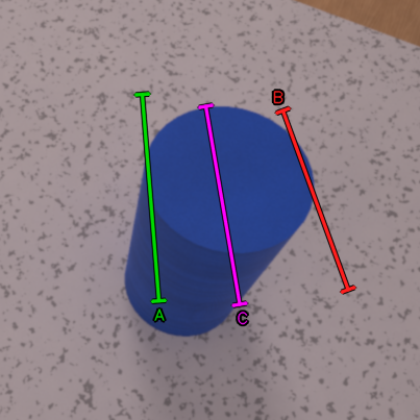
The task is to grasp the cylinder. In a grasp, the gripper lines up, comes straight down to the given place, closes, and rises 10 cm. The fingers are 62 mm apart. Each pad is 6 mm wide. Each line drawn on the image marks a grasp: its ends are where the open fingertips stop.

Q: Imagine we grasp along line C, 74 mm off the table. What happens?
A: It's held firmly, and lifts cleanly.
